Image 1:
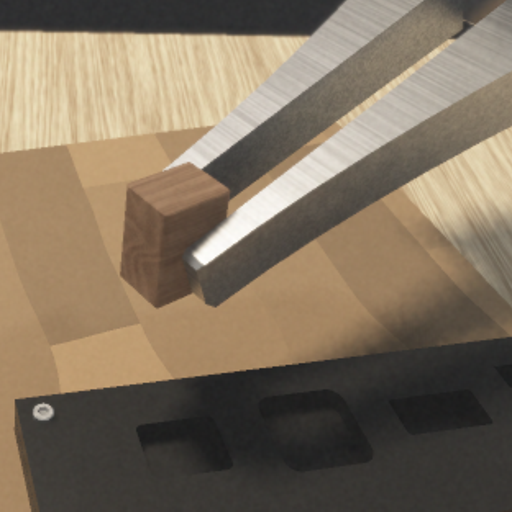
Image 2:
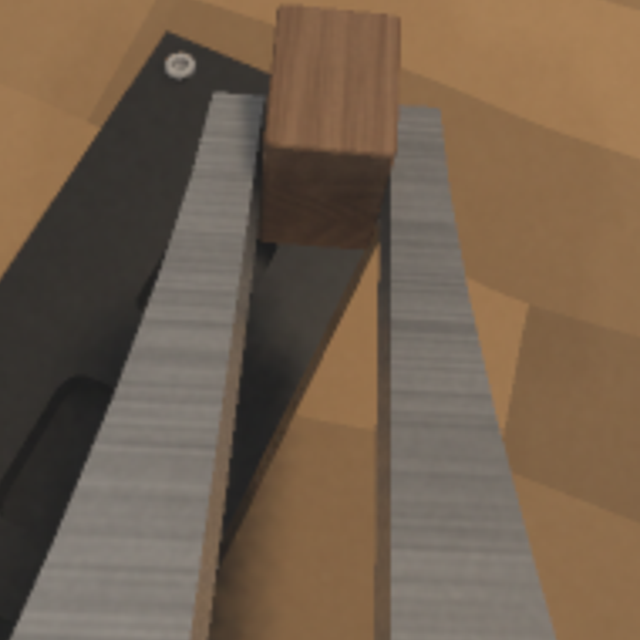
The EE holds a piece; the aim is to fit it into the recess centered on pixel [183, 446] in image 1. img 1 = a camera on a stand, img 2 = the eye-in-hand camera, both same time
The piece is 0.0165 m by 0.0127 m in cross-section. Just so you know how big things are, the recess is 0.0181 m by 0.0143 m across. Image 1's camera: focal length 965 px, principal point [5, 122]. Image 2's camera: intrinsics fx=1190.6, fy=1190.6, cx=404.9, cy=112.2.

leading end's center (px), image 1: [168, 278]
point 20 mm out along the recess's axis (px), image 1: [194, 383]
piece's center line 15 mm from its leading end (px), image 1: [174, 220]
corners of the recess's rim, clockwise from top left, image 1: [134, 425], [212, 415], [235, 468], [152, 480]
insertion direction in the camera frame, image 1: [-0.01, 0.83, 0.55]
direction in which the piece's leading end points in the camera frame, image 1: [0.00, 0.86, 0.51]
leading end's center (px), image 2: [318, 181]
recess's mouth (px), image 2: [208, 273]
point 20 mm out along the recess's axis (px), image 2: [200, 209]
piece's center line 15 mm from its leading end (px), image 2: [329, 117]
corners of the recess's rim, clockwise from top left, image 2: [193, 201], [282, 240], [223, 349], [130, 307]
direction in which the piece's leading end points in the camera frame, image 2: [-0.14, 0.49, 0.86]
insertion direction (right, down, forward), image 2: [-0.09, 0.52, 0.85]
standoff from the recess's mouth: 35.7 mm
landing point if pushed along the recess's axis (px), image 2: [311, 299]
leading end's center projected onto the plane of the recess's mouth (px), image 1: [152, 394]
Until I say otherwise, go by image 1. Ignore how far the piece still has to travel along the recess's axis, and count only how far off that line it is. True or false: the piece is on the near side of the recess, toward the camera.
False
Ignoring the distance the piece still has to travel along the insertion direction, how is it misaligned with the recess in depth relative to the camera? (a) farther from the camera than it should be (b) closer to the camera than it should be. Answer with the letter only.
a
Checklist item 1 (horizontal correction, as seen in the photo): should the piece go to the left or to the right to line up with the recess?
Right
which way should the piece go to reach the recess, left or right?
right
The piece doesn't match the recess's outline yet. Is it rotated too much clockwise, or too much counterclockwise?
It's rotated too much counterclockwise.
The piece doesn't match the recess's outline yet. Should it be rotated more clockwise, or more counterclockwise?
It should be rotated more clockwise.
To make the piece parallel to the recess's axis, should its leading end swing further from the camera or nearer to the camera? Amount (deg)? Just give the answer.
3 degrees further
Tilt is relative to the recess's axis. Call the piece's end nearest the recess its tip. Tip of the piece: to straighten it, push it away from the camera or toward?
Away
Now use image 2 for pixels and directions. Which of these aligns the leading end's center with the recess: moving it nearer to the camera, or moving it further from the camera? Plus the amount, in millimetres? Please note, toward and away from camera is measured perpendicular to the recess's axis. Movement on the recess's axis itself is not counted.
4.9 mm further
